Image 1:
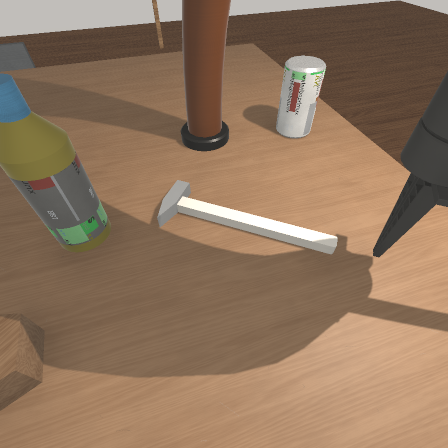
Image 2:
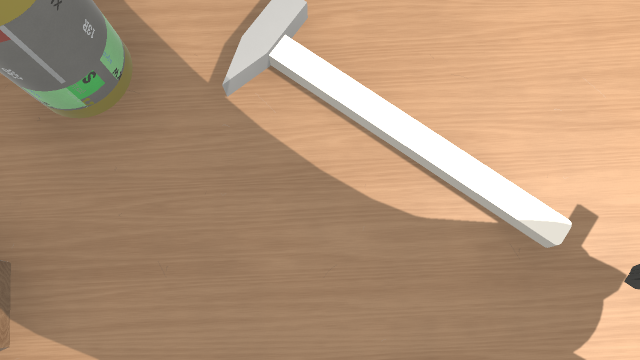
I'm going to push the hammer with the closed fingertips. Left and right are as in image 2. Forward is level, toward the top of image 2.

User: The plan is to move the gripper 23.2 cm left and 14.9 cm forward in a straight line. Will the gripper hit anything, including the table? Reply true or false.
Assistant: true
